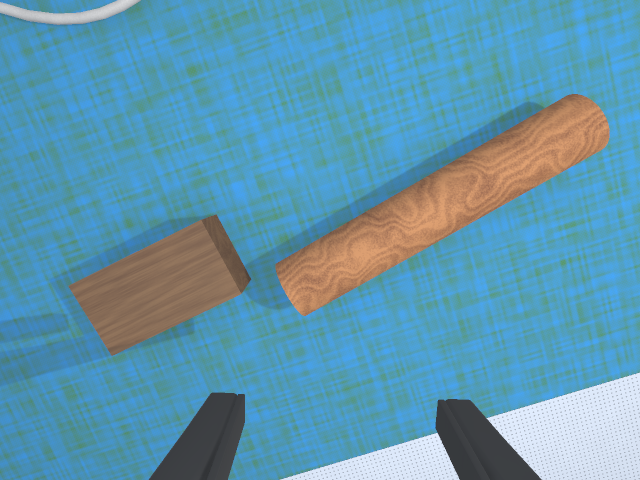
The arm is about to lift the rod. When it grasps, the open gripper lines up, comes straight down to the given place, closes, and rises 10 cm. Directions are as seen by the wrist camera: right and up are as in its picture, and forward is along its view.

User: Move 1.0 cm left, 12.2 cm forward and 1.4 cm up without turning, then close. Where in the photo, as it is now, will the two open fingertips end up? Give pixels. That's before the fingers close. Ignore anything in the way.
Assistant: (267, 302) and (361, 304)

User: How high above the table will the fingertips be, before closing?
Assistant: 2.4 cm

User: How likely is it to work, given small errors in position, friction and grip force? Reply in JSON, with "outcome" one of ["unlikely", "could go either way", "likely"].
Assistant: {"outcome": "unlikely"}

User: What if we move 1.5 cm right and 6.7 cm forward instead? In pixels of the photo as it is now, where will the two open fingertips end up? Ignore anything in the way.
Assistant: (301, 347) and (423, 350)

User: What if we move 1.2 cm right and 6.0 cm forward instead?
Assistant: (295, 351) and (422, 355)

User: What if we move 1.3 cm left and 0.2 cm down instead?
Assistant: (206, 413) and (397, 418)

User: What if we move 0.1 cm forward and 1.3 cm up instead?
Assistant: (245, 367) and (435, 373)

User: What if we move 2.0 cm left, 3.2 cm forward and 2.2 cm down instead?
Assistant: (212, 425) and (363, 429)

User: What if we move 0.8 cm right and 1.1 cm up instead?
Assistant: (269, 375) and (460, 381)

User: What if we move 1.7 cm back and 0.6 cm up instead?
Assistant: (232, 414) and (455, 420)
